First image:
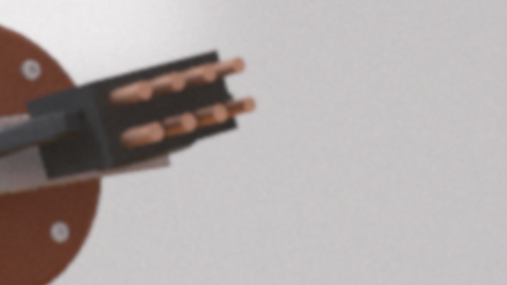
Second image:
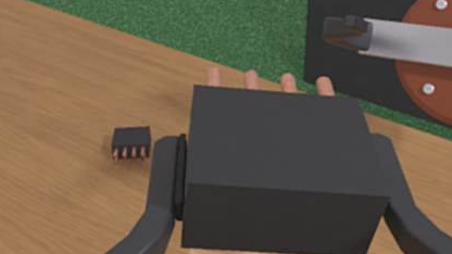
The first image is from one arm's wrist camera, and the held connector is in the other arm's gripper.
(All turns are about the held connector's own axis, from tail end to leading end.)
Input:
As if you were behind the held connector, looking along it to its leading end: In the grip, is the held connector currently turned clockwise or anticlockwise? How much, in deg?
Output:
clockwise, 7 degrees
